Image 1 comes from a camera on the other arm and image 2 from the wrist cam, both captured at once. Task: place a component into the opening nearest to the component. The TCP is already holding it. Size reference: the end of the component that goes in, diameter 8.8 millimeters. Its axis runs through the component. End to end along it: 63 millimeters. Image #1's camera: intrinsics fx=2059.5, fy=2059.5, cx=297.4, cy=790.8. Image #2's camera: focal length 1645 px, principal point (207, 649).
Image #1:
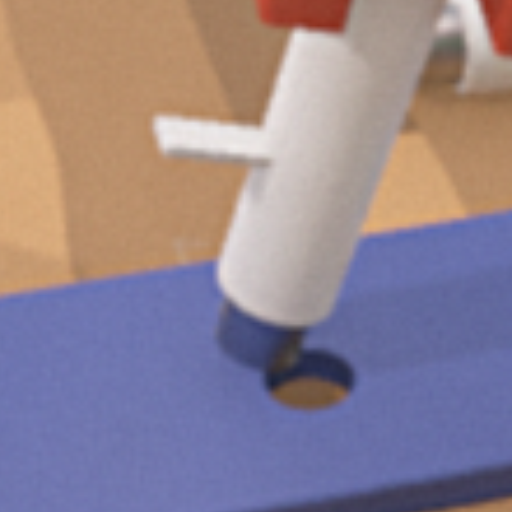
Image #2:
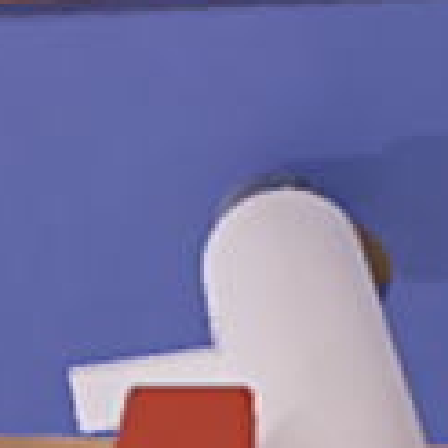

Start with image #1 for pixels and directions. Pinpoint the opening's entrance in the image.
(309, 379)

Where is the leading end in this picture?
(256, 343)

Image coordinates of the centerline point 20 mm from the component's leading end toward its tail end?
(316, 170)

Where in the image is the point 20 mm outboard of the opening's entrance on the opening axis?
(309, 209)

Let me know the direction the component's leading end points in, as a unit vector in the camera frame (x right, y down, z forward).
[-0.29, 0.63, 0.72]

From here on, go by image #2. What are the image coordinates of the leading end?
(272, 223)

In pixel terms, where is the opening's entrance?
(333, 271)

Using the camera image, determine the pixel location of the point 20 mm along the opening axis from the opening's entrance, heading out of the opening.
(283, 411)

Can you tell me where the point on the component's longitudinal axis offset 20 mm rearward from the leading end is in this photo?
(303, 354)

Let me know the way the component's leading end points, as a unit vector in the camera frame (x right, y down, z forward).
[-0.08, -0.63, 0.77]

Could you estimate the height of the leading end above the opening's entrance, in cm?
0.14

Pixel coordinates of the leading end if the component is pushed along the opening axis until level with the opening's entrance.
(275, 215)

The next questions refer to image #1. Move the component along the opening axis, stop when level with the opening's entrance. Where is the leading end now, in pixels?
(256, 354)

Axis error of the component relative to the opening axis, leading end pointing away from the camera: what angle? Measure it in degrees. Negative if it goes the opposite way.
-4

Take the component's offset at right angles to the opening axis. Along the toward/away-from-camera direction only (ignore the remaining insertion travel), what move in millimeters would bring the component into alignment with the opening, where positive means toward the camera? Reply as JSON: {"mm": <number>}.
{"mm": 3.7}

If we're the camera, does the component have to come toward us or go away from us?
toward us

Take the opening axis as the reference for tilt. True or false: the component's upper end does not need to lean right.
true
